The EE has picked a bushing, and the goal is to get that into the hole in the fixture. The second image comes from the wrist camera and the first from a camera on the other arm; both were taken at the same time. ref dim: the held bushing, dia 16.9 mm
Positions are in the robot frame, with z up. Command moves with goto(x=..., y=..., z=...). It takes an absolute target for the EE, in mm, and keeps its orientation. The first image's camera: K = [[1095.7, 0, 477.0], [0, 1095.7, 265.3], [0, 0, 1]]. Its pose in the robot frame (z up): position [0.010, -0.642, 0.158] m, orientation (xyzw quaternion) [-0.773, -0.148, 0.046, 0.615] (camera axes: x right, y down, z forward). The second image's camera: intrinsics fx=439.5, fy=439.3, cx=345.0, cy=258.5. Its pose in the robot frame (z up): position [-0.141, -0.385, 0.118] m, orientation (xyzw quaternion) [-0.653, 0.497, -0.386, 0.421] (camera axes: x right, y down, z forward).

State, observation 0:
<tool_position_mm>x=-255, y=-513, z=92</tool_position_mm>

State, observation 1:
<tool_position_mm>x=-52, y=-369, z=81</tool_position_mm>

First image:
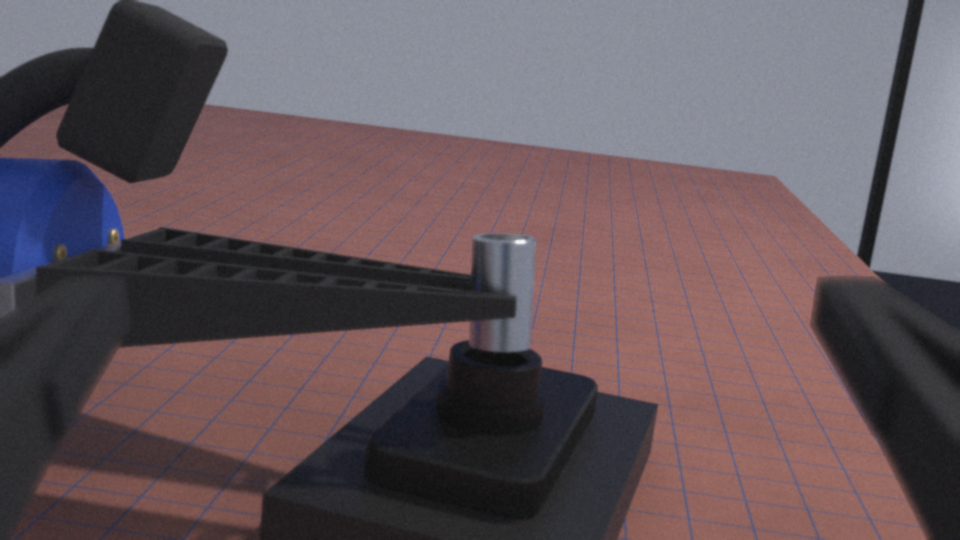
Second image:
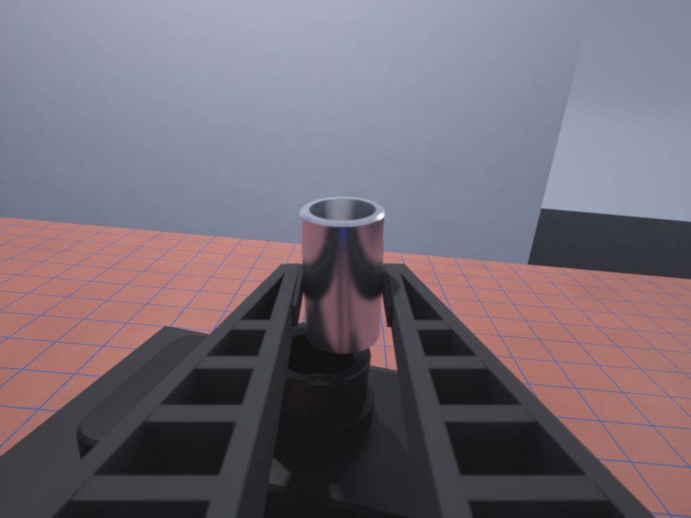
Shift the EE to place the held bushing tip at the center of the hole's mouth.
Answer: goto(x=-54, y=-363, z=76)

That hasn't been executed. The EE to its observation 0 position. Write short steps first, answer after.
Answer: Now at x=-52, y=-369, z=81
Move by x=-203, y=-144, z=11
x: -52 - 203 = -255
y: -369 - 144 = -513
z: 81 + 11 = 92
=> goto(x=-255, y=-513, z=92)

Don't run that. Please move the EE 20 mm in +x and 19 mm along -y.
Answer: goto(x=-32, y=-388, z=81)
